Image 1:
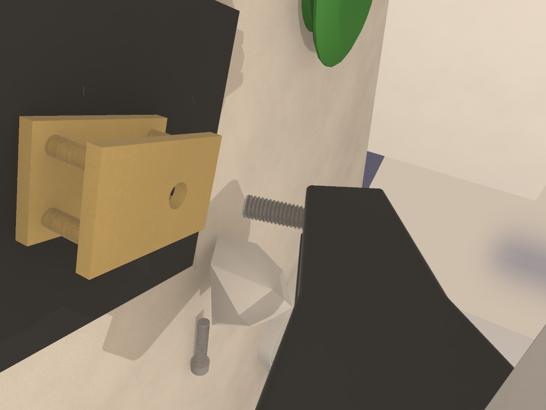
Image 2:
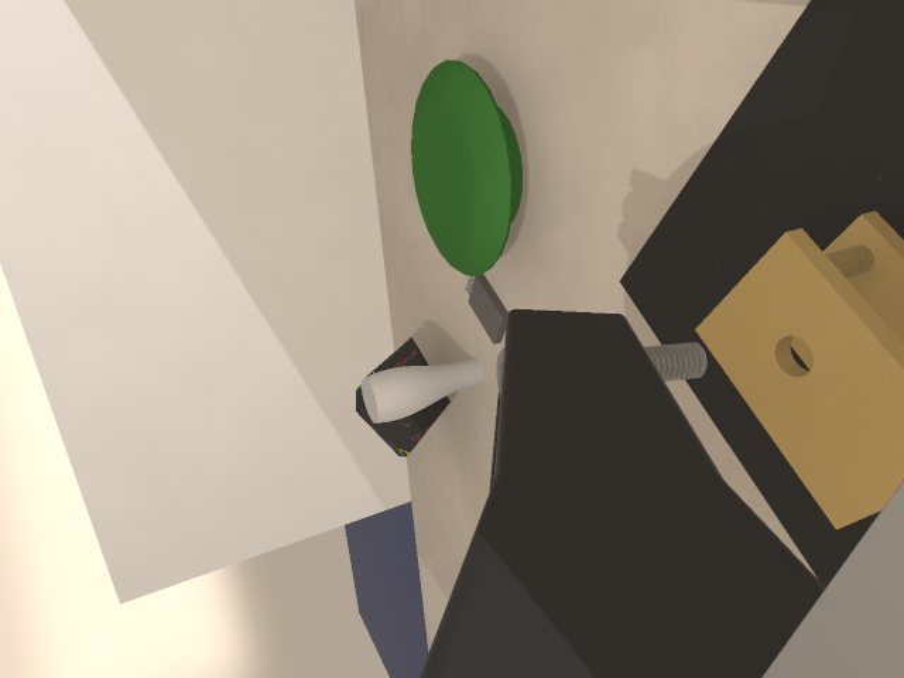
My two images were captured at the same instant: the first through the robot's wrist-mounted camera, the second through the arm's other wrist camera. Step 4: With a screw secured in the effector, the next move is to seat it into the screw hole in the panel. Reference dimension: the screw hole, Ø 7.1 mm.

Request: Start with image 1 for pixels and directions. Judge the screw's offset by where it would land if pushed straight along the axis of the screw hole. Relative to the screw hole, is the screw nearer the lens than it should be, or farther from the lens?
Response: Farther
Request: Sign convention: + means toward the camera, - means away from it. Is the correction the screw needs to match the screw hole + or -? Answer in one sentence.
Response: The correction is +.
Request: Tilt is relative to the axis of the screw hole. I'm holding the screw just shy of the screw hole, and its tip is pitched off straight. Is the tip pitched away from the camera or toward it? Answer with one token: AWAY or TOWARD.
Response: TOWARD
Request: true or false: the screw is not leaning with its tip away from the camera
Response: true
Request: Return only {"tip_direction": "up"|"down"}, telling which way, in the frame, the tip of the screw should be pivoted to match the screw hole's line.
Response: {"tip_direction": "up"}
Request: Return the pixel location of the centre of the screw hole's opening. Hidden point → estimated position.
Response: (178, 195)
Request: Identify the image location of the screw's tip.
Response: (245, 205)
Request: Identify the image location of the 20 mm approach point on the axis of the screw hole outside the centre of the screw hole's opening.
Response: (247, 223)
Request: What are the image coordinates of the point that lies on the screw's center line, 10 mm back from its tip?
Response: (285, 214)
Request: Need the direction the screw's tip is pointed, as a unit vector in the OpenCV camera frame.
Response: [-0.97, -0.20, 0.16]
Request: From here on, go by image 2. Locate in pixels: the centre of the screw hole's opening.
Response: (793, 356)
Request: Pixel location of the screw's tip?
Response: (696, 360)
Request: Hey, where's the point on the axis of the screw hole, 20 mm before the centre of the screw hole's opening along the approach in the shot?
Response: (704, 387)
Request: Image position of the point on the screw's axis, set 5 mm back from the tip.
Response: (668, 362)
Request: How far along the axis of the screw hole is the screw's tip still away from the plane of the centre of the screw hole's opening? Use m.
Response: 0.0162 m
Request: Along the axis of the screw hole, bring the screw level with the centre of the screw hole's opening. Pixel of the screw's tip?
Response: (767, 337)
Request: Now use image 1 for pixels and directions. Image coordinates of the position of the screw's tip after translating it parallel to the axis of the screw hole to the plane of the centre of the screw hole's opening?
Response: (191, 185)
